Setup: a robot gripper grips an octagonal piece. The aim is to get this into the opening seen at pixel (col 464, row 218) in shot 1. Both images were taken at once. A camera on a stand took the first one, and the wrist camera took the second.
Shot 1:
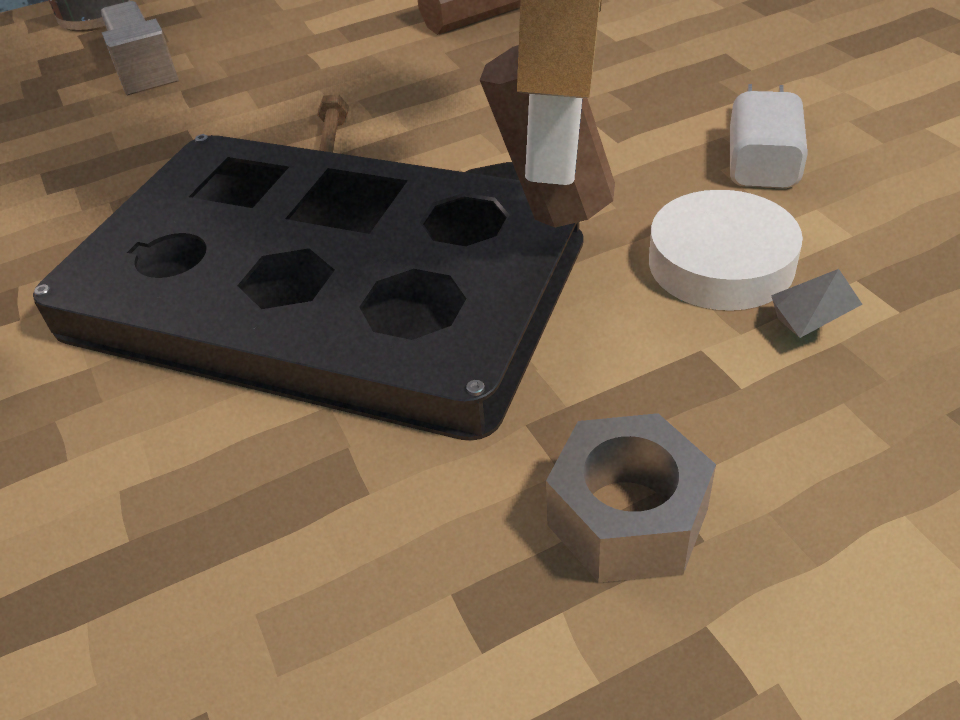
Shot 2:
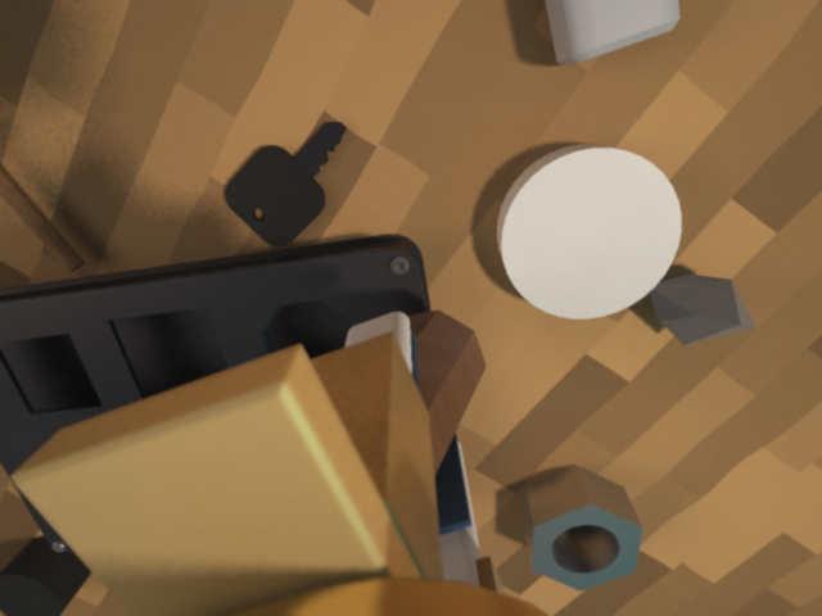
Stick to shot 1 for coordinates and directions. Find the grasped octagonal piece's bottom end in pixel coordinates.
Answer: (575, 201)

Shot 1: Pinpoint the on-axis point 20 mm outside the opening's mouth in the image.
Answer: (459, 170)

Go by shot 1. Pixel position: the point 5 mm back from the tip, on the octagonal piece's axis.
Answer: (570, 188)

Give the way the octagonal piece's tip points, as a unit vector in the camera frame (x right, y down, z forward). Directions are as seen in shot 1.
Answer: [0.36, 0.73, 0.58]

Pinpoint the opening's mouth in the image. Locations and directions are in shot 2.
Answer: (310, 345)

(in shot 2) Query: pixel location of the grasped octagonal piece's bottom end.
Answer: (436, 355)

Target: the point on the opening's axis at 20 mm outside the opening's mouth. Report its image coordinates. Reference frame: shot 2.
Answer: (292, 377)

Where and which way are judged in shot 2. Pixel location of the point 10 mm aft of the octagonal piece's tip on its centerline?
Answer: (424, 373)

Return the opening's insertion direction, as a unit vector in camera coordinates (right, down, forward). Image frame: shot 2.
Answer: [0.06, -0.39, 0.92]

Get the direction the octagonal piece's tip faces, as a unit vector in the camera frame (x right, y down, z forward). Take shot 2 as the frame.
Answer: [0.37, -0.41, 0.84]

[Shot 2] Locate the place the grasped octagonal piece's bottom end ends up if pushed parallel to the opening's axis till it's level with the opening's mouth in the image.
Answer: (437, 332)

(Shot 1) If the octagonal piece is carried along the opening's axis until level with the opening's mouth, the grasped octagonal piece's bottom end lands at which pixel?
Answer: (574, 238)

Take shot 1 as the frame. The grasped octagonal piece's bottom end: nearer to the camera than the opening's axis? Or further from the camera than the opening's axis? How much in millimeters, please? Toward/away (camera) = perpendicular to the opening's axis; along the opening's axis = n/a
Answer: Nearer, 14.8 mm

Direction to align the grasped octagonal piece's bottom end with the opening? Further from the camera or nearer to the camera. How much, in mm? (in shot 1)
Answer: Further, 14.8 mm

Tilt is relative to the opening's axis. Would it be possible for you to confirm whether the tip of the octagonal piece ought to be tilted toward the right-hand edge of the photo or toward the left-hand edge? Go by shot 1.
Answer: It ought to be tilted toward the left-hand edge.

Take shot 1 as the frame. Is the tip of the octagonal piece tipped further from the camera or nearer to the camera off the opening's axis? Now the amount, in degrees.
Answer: Nearer, 7°

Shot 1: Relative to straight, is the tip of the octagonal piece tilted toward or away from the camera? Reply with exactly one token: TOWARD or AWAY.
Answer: TOWARD

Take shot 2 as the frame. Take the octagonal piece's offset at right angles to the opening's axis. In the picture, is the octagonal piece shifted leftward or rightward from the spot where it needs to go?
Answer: It's shifted rightward.
